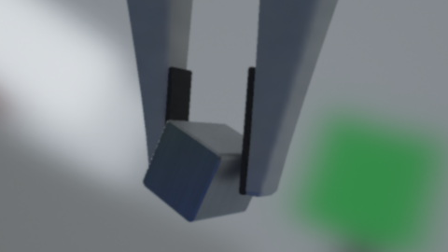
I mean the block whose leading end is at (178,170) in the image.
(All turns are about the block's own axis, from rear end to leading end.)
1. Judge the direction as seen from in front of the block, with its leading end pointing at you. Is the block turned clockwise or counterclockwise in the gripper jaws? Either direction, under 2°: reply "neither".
clockwise
